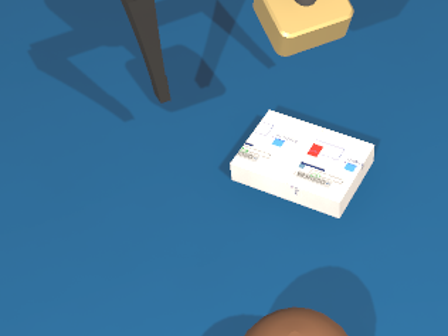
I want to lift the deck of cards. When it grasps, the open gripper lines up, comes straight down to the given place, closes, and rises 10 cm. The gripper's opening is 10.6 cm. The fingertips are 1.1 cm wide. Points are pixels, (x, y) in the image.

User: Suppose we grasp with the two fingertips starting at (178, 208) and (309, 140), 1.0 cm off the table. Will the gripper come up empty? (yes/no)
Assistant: yes
